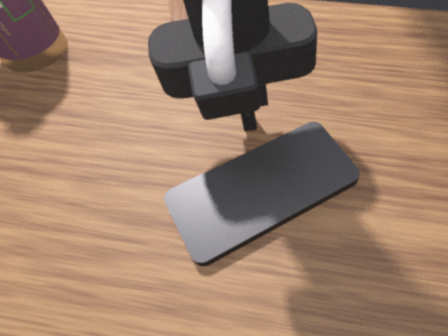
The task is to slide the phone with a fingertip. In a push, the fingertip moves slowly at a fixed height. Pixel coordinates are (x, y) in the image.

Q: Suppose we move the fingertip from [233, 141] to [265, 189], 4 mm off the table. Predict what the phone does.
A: It slides along with almost no turn.
